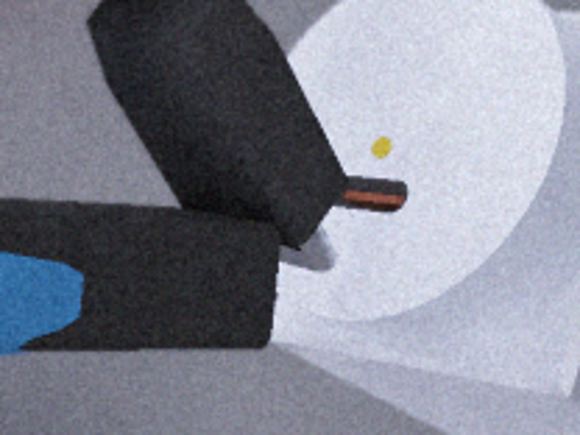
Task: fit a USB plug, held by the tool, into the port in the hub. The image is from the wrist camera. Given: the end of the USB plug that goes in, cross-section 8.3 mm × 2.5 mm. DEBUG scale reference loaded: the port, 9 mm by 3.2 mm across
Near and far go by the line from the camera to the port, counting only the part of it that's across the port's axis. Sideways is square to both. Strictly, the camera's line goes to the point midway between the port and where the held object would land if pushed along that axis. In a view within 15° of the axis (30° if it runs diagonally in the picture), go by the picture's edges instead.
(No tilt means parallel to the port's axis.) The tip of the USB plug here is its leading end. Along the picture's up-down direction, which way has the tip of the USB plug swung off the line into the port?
Downward
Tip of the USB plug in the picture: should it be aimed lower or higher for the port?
higher
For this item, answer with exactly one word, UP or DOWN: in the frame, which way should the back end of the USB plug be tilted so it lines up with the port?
DOWN
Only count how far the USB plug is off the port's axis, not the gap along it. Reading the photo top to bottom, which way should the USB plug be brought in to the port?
Toward the top
